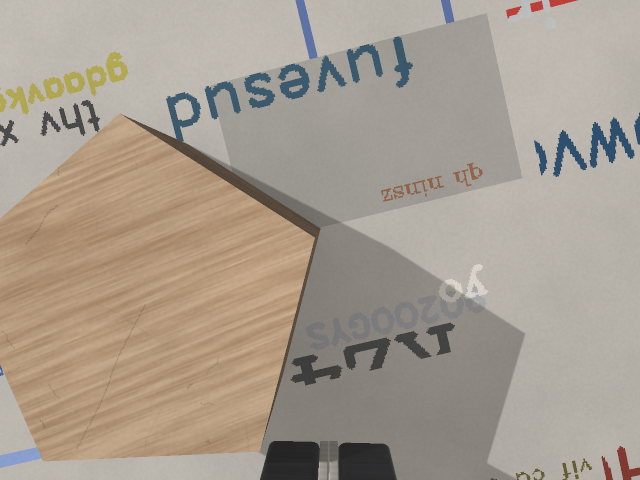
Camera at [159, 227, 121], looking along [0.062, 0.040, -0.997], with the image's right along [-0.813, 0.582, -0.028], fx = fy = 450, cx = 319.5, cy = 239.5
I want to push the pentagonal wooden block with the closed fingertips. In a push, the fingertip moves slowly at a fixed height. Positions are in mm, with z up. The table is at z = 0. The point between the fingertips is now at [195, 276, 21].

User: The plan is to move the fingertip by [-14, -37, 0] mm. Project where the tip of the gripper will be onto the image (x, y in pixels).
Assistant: [285, 306]

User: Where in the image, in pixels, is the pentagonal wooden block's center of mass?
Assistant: [174, 288]

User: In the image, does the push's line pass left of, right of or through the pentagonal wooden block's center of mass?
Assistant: Right of it

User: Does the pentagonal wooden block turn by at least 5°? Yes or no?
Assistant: Yes

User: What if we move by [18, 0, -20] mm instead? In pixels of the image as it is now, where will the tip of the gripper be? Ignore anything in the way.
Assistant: [277, 462]
